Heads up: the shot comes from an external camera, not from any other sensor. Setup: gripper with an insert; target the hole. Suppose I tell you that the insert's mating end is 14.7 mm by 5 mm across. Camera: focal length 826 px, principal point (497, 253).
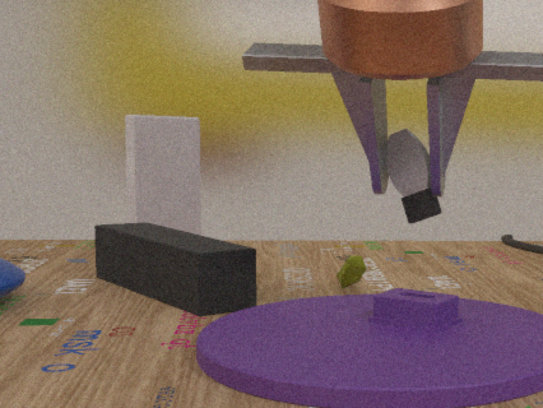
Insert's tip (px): (425, 218)
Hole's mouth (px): (416, 295)
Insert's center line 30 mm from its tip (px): (403, 146)
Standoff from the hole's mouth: 30.0 mm
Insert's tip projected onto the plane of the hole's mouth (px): (423, 292)
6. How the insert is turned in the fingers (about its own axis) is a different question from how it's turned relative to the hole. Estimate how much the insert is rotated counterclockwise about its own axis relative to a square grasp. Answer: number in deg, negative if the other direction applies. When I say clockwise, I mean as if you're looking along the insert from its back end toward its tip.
-19
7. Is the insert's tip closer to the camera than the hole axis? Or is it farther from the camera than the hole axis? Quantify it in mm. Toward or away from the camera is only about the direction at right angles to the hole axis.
Unclear from this view: somewhere between 4.0 mm closer and 7.0 mm farther. A closer look or another angle would help.
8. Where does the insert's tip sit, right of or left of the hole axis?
Right
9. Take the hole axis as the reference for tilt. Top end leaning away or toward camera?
away
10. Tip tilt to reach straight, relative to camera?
11° away from the camera.
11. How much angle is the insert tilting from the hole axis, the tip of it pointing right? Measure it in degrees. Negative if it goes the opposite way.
19
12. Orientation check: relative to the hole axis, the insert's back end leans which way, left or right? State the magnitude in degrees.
Left, 19°
